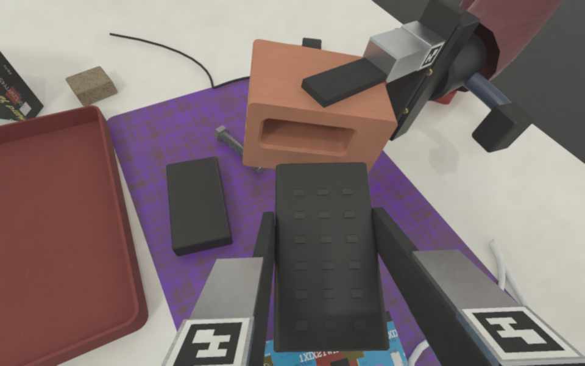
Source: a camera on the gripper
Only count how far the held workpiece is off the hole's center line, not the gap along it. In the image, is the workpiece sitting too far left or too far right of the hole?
Right

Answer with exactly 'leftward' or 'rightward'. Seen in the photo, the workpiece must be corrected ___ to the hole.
leftward

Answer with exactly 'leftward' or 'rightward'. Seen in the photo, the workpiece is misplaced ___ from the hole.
rightward

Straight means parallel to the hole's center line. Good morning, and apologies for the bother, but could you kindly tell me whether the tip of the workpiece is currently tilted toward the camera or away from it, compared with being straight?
Toward

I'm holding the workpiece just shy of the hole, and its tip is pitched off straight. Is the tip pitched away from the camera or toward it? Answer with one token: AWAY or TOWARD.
TOWARD

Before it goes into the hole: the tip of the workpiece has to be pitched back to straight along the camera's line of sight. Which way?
Away from the lens

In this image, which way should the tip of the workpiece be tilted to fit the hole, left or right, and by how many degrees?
Left, 2.3 degrees

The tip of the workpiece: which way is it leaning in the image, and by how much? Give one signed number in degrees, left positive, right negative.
-2.3°

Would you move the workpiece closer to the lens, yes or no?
Yes

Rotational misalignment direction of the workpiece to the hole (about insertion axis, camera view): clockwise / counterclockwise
counterclockwise
